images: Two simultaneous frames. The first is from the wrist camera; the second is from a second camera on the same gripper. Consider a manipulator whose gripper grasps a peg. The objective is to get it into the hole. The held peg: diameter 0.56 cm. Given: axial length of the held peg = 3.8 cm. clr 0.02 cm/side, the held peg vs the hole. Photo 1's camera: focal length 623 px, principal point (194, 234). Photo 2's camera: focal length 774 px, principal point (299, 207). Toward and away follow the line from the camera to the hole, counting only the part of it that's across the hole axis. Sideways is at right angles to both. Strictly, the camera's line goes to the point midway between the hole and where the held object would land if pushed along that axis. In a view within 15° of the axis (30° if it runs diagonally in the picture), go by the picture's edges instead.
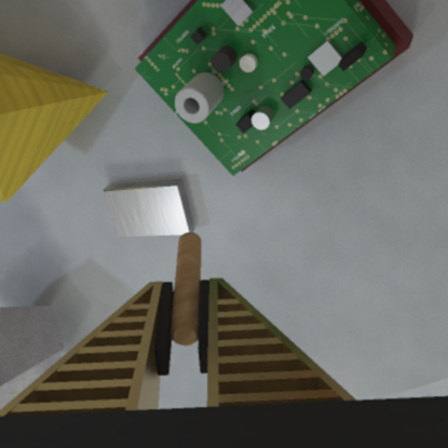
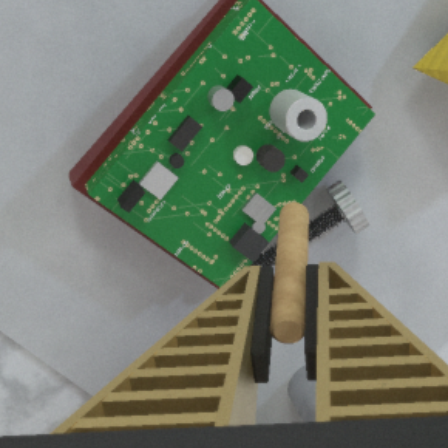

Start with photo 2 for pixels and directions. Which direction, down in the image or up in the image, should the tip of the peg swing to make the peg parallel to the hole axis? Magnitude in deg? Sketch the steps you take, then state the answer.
Tip at (294, 213)
30 mm back along its center line: (289, 301)
If it were straight, that would be at (358, 270)
The difference has a component of 26.3 px down in the image
At about 5.67 px/mm, that's 26.3 / 5.67 = 4.6 mm
Its back end leans asin(4.6 / 30) = 9° that way, so its tip points up in the image
=> 9° down
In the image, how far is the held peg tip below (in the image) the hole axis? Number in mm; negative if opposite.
1.4
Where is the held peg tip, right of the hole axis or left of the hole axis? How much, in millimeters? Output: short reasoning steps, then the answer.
Tip at (294, 213), hole at (306, 119)
Gap along the axis ≈ 73.2 mm
Pushed straight in, it lands at (205, 132)
Its miss has a component of 102.2 px left
Scale that way ≈ 3.36 px/mm
Offset = 102.2 / 3.36 = 30.4 mm
=> 30.4 mm left
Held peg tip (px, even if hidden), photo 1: (190, 240)
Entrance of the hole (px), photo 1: (191, 106)
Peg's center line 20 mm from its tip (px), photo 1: (187, 284)
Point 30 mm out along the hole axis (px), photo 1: (153, 144)
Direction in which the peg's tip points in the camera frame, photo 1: [0.02, -0.46, 0.89]
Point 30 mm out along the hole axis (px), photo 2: (348, 143)
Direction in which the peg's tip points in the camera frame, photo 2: [0.02, -0.46, 0.89]
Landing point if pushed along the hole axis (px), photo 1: (276, 116)
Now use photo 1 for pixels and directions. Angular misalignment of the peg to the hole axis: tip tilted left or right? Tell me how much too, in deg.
12° left
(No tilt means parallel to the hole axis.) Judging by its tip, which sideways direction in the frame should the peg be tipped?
Right
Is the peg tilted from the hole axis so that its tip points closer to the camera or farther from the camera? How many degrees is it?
20° farther
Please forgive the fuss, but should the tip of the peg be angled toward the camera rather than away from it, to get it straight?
Yes
